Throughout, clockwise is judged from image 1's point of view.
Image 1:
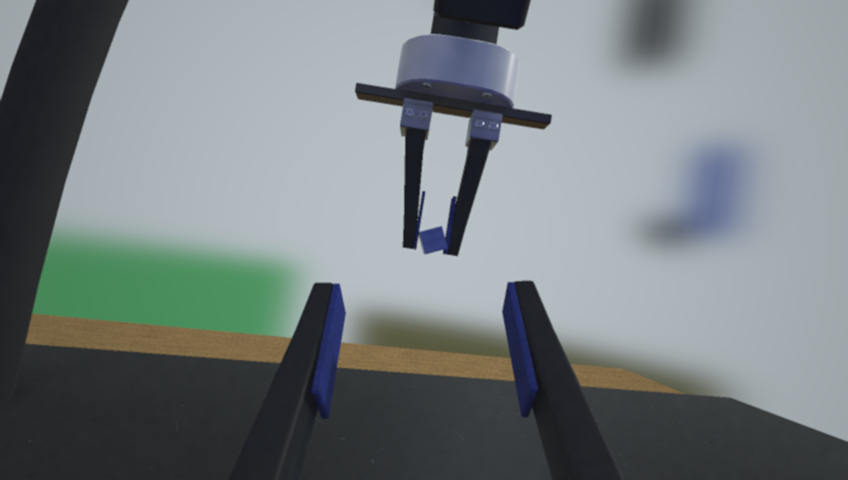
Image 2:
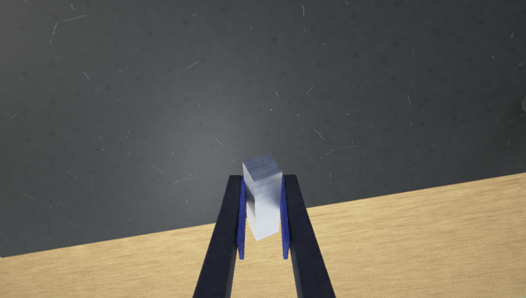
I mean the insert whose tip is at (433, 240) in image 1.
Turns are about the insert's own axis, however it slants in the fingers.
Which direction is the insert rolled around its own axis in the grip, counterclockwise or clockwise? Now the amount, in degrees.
Counterclockwise, 24°
